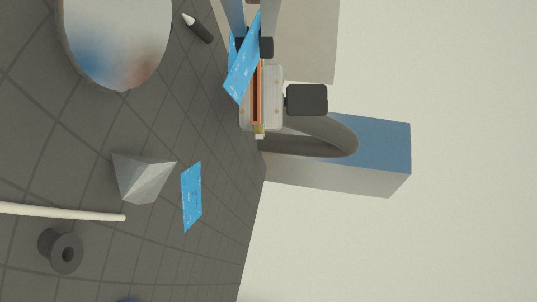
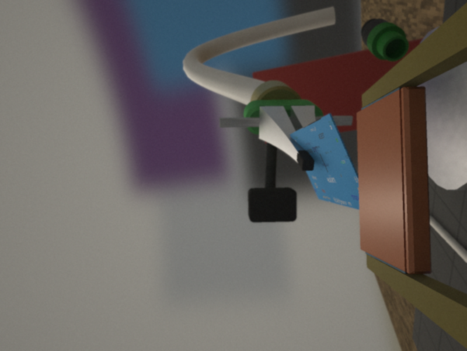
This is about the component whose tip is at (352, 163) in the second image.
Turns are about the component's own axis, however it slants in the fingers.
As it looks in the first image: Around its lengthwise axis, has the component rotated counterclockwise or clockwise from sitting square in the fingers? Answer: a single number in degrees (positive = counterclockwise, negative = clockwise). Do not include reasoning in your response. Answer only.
-23.6
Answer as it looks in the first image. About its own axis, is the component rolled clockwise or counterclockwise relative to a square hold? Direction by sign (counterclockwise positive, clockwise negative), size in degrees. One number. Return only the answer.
-23.6
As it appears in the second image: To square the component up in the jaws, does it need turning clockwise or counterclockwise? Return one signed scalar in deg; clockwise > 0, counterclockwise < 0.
23.6
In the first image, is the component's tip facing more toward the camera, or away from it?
away
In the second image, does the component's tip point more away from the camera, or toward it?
toward
